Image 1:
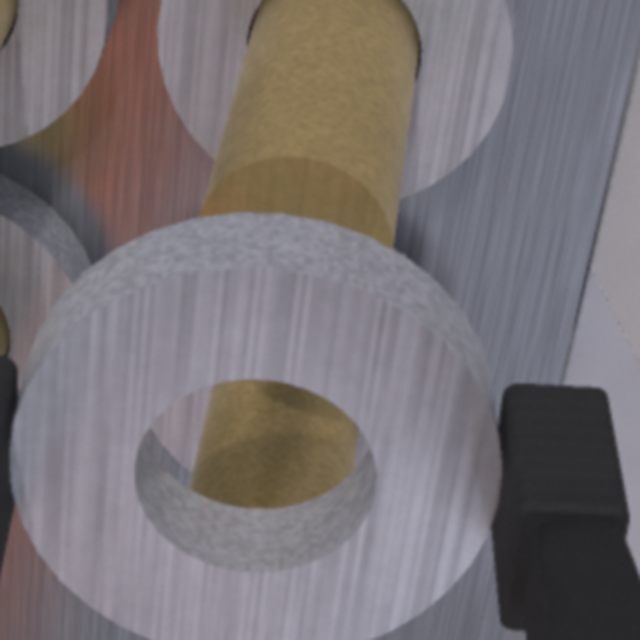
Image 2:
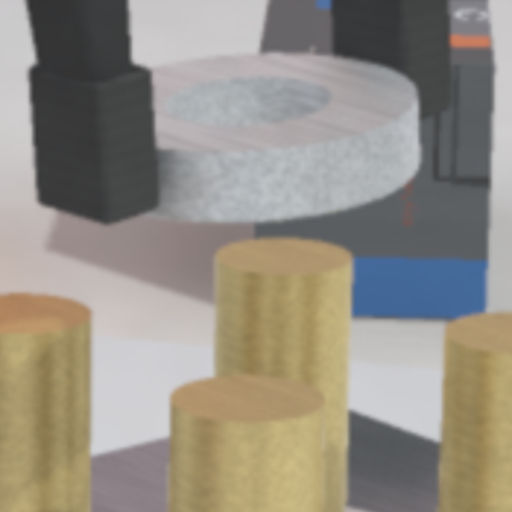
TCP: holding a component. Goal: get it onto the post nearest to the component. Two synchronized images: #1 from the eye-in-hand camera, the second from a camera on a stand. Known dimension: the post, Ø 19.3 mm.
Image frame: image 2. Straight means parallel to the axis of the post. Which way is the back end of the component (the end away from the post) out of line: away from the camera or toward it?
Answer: Toward it
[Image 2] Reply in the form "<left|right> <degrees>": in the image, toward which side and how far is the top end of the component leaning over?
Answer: left 4
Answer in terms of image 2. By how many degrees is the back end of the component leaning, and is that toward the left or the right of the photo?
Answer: 4°, toward the left.
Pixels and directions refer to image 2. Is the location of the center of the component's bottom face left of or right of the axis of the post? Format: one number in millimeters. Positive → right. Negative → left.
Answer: 0.0
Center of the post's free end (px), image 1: (294, 244)
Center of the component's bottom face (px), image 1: (258, 417)
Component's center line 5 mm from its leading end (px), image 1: (256, 452)
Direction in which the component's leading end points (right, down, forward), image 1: [0.02, -0.62, 0.78]
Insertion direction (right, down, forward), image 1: [0.11, -0.61, 0.78]
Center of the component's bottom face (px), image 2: (251, 169)
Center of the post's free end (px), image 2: (247, 398)
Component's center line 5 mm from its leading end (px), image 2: (249, 130)
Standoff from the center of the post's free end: 29.3 mm
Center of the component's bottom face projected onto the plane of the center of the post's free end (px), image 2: (247, 398)
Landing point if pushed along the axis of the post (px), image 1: (294, 245)
